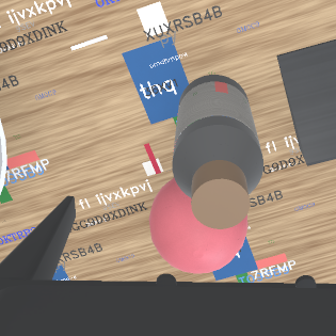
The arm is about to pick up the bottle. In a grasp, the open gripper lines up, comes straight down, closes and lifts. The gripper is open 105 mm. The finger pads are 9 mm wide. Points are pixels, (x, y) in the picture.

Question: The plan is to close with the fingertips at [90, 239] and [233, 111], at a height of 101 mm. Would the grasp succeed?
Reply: No
